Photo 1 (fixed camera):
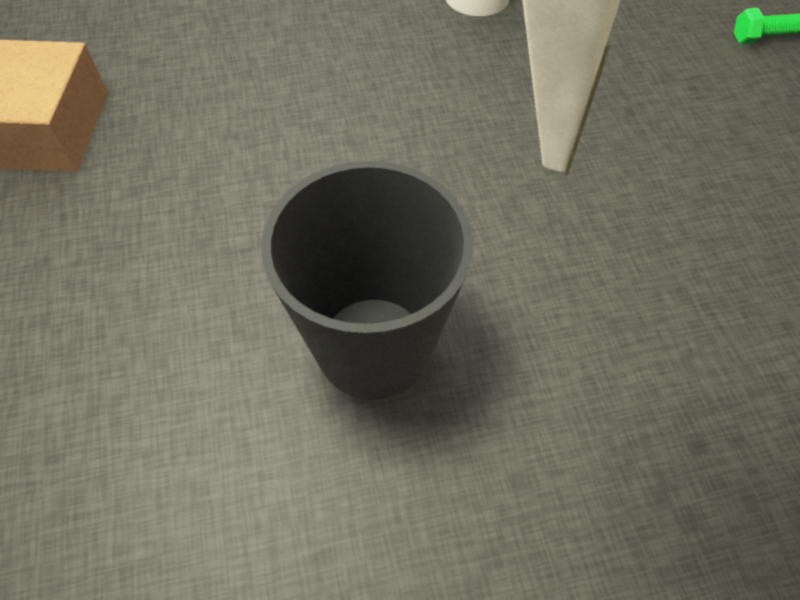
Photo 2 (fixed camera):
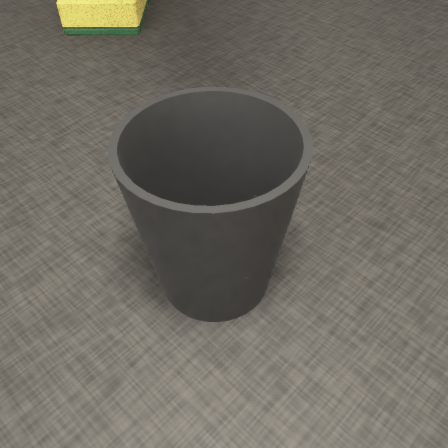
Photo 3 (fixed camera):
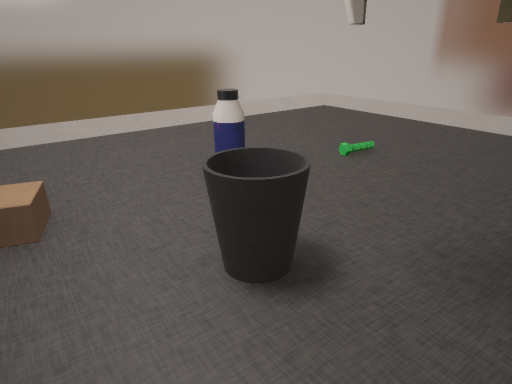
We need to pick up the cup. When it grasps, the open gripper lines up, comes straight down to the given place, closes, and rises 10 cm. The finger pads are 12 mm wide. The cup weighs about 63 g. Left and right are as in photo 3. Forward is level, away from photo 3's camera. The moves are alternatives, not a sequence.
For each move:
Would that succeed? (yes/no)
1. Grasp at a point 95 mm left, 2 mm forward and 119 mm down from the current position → no
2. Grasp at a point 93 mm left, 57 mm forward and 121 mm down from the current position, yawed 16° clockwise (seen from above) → no
